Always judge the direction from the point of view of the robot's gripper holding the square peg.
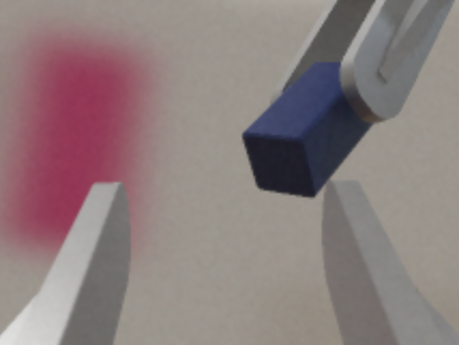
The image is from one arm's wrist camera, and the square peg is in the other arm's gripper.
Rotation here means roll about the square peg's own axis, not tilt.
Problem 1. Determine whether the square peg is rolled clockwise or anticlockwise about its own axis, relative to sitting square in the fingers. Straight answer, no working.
anticlockwise
